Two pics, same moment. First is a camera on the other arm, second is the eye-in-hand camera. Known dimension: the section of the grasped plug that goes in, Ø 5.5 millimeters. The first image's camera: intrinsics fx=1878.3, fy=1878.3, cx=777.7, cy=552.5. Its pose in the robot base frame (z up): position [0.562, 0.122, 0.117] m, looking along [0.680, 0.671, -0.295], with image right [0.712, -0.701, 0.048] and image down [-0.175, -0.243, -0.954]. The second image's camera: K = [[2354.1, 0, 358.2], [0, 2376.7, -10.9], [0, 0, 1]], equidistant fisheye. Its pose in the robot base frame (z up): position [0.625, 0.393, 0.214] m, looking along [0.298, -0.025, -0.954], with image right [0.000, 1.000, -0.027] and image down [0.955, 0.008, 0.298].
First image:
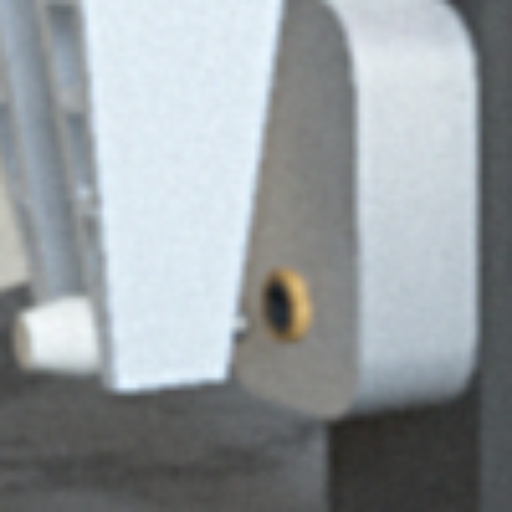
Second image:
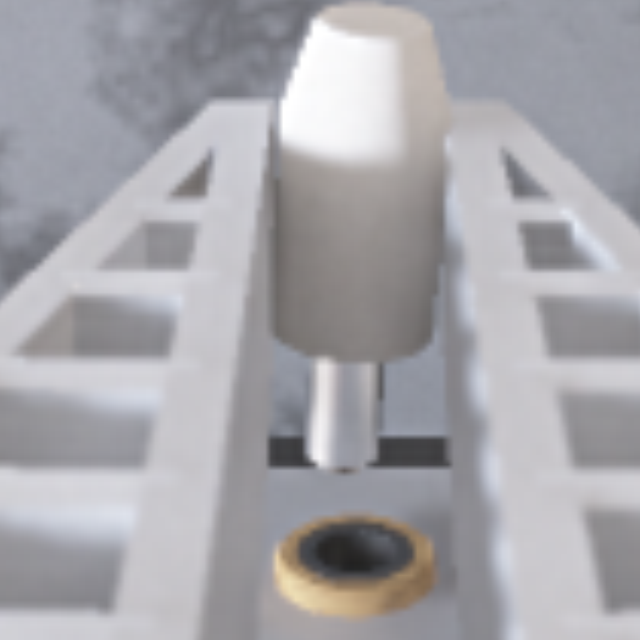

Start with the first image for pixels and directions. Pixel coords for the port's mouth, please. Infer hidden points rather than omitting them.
[278, 307]
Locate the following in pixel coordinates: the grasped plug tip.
[243, 323]
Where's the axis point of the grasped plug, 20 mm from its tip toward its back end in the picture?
[119, 334]
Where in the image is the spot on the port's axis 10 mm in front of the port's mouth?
[221, 312]
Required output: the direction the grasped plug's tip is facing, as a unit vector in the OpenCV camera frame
[0.76, -0.16, 0.63]
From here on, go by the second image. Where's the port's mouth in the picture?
[355, 551]
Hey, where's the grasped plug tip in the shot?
[340, 459]
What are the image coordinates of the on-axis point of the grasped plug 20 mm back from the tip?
[359, 211]
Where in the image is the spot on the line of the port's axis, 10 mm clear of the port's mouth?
[355, 433]
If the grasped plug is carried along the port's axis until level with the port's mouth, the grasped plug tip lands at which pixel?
[340, 538]
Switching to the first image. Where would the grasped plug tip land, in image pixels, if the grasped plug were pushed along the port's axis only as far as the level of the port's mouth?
[282, 319]
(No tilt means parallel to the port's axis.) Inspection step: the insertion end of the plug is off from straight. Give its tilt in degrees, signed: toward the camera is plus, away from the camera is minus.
4°
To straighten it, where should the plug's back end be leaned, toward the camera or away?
It should be leaned toward the camera.
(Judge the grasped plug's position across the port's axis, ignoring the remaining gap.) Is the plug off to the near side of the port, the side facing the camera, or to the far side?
near
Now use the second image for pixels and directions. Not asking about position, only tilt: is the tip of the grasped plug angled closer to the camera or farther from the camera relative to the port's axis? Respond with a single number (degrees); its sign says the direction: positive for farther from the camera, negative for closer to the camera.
0
